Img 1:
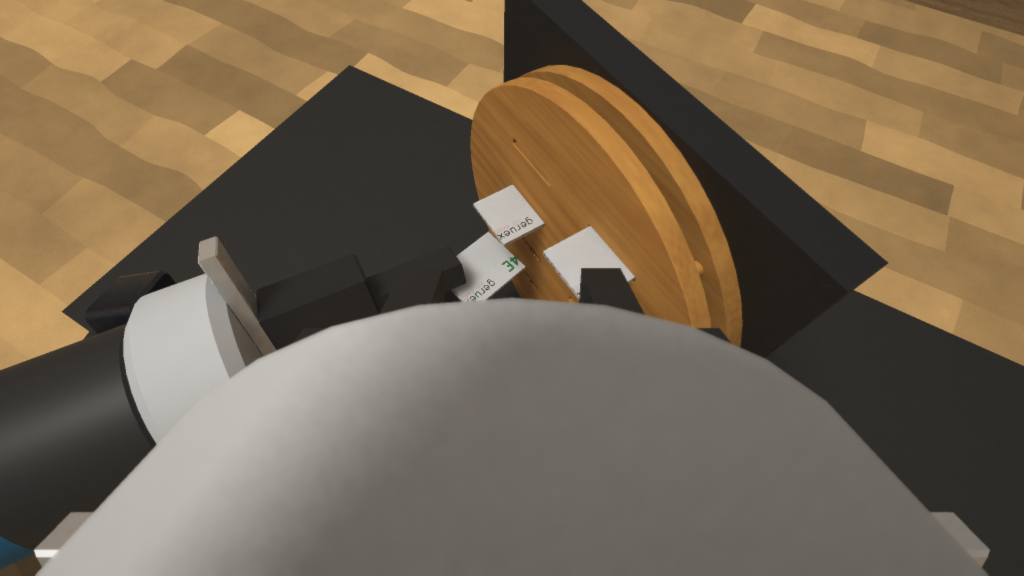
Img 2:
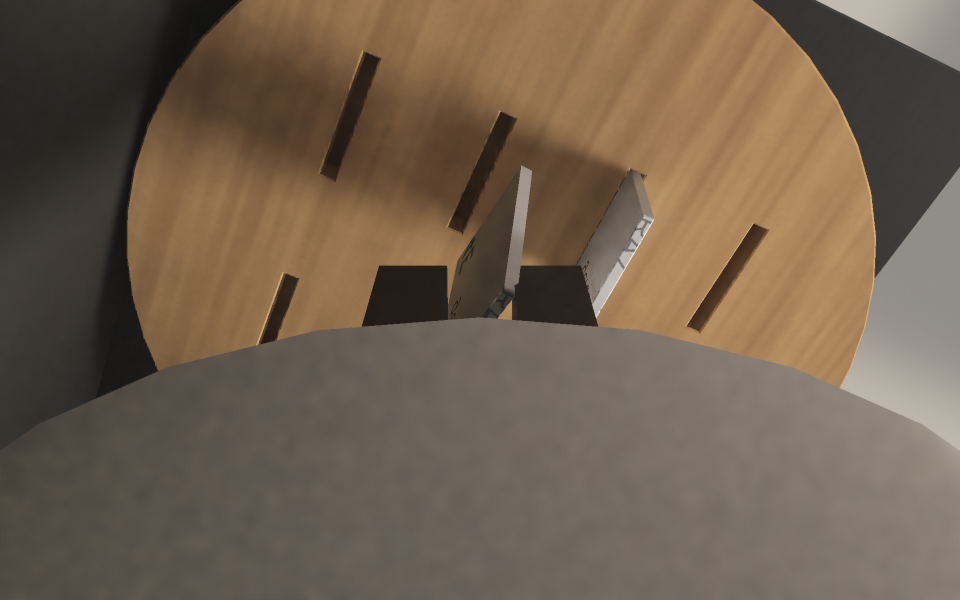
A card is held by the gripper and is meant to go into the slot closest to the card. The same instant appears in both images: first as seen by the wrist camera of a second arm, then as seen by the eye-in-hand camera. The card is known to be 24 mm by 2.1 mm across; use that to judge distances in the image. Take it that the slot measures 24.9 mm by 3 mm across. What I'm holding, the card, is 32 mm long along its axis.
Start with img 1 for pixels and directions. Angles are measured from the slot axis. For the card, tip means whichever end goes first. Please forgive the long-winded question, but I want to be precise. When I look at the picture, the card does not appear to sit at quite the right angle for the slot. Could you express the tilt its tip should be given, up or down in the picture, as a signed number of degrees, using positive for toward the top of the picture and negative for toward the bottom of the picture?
-9.9°

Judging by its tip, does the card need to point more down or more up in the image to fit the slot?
down

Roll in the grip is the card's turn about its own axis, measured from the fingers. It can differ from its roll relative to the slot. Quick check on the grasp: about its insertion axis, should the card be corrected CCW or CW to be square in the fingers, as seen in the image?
CCW

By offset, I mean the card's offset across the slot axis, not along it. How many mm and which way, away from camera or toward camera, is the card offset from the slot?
4.5 mm toward the camera.

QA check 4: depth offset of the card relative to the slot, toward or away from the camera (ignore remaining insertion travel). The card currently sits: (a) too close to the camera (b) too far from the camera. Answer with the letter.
a

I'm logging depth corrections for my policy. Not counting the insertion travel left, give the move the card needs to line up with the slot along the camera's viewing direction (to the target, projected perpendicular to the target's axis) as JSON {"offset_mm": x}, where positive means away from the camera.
{"offset_mm": 4.5}

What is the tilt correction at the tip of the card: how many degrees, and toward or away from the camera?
7.1° toward the camera

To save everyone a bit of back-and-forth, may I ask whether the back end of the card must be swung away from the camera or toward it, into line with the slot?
Away

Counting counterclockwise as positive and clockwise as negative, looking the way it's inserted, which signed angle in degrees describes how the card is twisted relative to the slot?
-5.2°

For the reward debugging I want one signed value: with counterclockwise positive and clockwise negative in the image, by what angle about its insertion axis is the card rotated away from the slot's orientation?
-5.2°

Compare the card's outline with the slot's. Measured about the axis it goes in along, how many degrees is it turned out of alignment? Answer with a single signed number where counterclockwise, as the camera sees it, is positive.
-5.2 degrees
